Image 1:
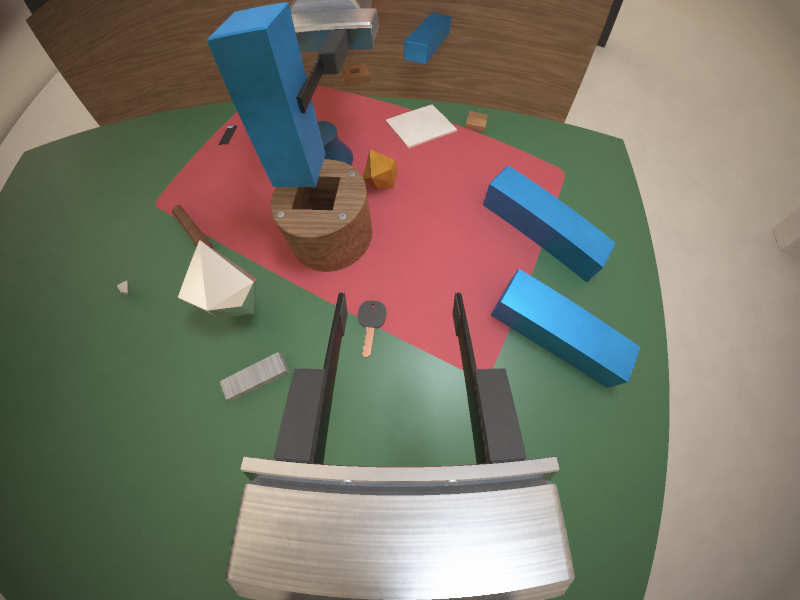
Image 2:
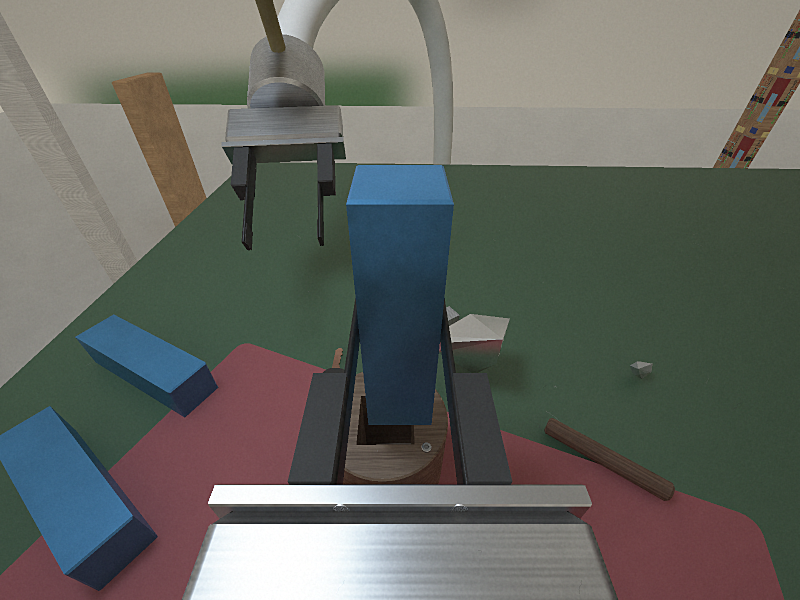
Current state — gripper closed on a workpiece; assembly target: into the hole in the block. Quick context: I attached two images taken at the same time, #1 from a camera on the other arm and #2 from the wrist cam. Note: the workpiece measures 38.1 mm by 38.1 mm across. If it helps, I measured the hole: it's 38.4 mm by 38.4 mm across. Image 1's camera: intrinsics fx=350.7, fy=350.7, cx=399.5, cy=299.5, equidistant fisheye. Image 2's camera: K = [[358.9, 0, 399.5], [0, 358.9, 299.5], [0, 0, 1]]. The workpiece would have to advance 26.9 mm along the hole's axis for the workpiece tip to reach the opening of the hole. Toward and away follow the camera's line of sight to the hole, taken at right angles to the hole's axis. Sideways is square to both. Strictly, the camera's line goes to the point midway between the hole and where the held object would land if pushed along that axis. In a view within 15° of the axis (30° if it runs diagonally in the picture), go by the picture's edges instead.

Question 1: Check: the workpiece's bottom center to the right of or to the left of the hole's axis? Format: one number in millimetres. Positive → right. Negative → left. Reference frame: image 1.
-7.1
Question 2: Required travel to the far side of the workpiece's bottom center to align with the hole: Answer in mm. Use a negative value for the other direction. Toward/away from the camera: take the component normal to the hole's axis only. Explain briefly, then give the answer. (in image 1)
Image 1: bottom at (299,170), hole at (316,192)
Image 2: bottom at (399,399), hole at (386,418)
Let g be the gap along the axis, d the offset away from image 1's camera, and s the offset to the right in image 1
s ≈ -7.1 mm
In image 1 it looks 22.9 mm out along the axis: 0.65 g + 0.76 d + 0.01 s = 22.9
In image 2 it looks 11.3 mm out along the axis: 0.53 g - 0.77 d - 0.35 s = 11.3
Solving: g = 27.0 mm, d = 7.1 mm
So: -7.1
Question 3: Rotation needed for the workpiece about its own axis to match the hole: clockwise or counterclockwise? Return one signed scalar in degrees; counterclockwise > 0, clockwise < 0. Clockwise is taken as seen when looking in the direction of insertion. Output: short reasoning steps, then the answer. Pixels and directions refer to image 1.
Across its bottom, its midline runs from (280,170) to (319,170)
Matched to the hole, that would run from (280,171) to (319,170)
So it's rolled about 0°
So: 0
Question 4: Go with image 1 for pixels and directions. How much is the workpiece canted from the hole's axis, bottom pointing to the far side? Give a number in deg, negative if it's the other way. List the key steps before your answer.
Bottom at (299,170)
50 mm back along its center line: (284,128)
If it were straight, that would be at (284,128)
The difference has a component of 0.0 px to the far side
At about 0.78 px/mm, that's 0.0 / 0.78 = 0.0 mm
Its tail end leans asin(0.0 / 50) = 0° that way
So: 0
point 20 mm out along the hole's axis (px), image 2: (385,401)
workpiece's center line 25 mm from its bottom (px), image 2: (399,374)
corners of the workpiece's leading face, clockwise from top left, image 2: (373,377), (426,377), (429,424), (370,424)
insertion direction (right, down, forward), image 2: [0.00, 0.77, 0.64]
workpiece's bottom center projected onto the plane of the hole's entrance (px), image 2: (399,422)
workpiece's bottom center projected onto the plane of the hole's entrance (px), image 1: (306,189)
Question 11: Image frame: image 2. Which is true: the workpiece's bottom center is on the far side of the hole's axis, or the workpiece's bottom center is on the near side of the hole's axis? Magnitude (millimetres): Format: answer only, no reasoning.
near side, 3.2 mm
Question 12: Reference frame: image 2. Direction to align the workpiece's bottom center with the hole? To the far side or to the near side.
far side
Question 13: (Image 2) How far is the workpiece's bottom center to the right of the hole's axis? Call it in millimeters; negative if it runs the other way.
9.6
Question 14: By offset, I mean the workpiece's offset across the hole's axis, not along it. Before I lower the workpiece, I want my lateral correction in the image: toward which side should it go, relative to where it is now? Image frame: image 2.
The left.
